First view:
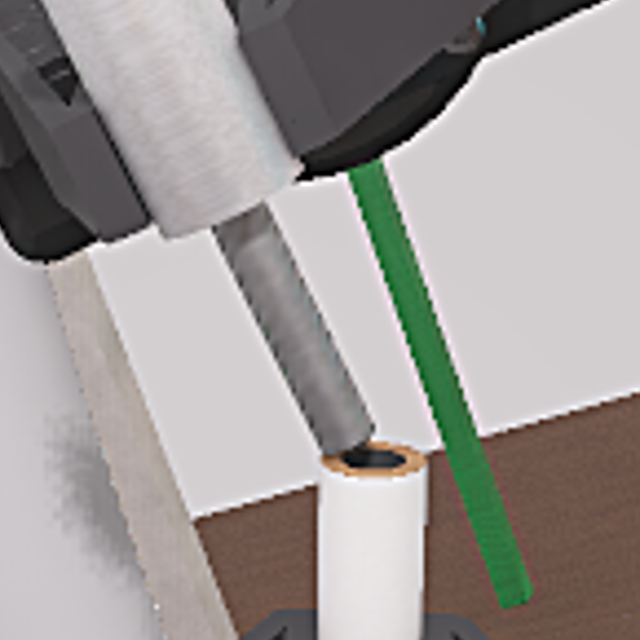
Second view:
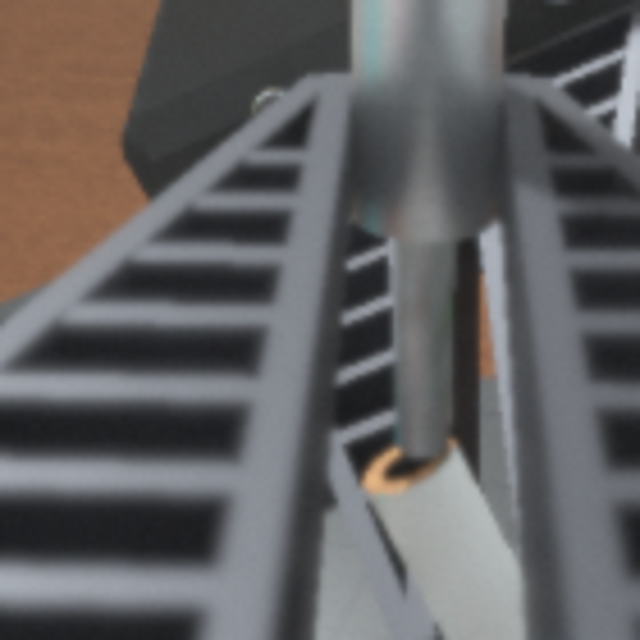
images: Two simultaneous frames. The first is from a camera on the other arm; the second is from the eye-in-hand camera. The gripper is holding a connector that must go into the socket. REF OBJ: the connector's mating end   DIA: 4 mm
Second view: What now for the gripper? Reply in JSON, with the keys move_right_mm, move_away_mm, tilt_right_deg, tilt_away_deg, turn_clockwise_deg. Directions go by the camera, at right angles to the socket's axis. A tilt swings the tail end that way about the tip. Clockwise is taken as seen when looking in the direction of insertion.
{"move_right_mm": -1.3, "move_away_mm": 0.7, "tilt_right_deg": -25, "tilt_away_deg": 8, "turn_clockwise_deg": 0}
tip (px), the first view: [351, 446]
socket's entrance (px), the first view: [373, 460]
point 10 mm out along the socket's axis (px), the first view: [376, 313]
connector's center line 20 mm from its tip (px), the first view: [218, 173]
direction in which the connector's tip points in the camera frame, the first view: [0.43, 0.84, 0.33]
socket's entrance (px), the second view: [409, 464]
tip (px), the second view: [422, 450]
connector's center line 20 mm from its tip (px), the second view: [425, 186]
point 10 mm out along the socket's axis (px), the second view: [347, 346]
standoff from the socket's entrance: 1 mm
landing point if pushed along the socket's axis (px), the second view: [427, 459]
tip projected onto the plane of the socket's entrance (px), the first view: [351, 457]
